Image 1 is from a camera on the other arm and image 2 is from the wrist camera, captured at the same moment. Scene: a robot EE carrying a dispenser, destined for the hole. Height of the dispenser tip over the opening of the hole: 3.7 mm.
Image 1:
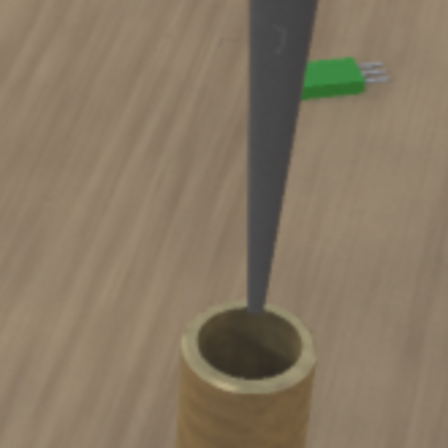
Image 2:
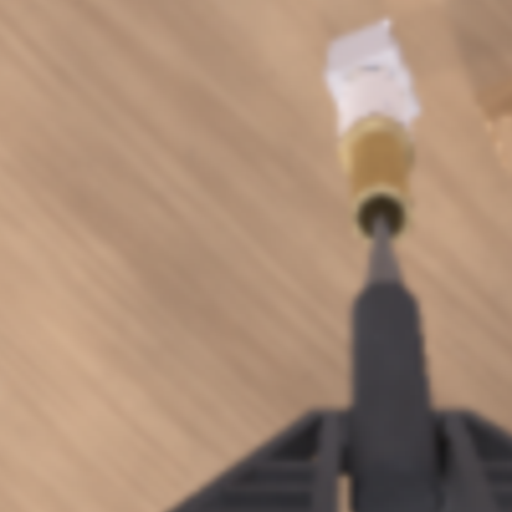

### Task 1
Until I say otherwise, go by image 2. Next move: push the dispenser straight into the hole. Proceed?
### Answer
Yes. It's lined up and straight, so guide it straight in.
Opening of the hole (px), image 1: (249, 343)
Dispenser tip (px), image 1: (255, 307)
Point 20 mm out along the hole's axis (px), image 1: (266, 159)
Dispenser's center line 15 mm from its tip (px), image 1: (268, 168)
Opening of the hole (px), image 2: (381, 217)
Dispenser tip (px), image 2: (380, 220)
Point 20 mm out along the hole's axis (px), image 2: (383, 246)
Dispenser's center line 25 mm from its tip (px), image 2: (382, 258)
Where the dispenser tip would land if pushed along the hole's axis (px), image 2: (380, 215)
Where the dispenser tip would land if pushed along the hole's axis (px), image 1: (252, 339)
